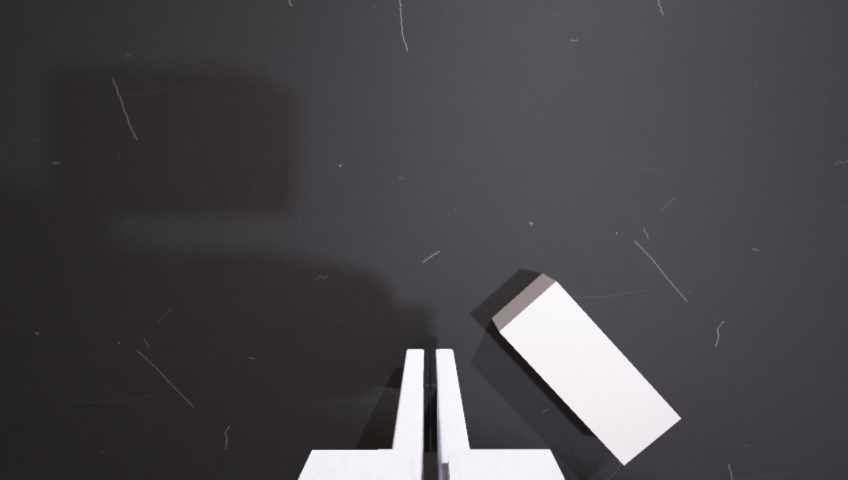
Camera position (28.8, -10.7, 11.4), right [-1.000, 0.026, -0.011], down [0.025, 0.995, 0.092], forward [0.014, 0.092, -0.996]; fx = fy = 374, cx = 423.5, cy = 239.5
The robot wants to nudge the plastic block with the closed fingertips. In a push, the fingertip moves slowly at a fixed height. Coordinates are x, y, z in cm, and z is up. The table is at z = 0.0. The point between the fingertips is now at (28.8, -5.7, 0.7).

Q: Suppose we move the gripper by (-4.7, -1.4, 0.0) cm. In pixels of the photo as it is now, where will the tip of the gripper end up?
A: (590, 326)

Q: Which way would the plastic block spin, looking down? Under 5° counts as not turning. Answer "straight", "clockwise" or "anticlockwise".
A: clockwise
